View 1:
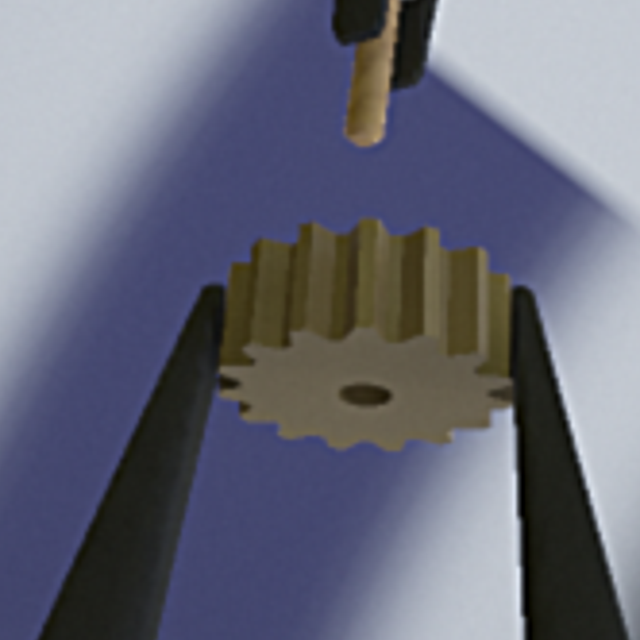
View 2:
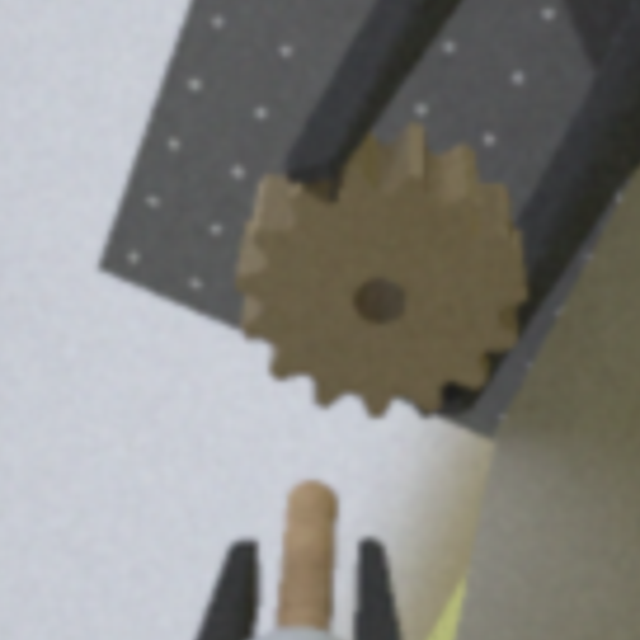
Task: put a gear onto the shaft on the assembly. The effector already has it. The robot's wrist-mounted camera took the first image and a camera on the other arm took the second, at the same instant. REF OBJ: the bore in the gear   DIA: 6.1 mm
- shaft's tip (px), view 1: (362, 139)
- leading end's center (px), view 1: (369, 294)
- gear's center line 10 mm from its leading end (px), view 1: (365, 373)
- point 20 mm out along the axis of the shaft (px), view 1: (345, 276)
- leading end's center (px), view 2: (380, 301)
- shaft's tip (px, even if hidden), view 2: (313, 495)
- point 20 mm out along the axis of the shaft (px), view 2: (320, 391)
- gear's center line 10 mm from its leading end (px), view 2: (381, 255)
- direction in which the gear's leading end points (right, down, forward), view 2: [0.00, 0.54, -0.84]
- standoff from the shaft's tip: 26.8 mm
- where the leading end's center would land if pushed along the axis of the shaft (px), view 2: (378, 431)
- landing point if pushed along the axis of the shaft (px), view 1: (391, 101)

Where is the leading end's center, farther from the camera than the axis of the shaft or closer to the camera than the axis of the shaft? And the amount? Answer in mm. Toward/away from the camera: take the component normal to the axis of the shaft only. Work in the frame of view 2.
closer, 8.0 mm

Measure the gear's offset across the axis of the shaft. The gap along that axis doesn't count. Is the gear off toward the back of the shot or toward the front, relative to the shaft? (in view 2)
Toward the front

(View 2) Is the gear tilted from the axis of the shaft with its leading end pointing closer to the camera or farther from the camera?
farther

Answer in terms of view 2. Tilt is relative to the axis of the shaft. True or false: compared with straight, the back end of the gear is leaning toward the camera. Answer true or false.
true
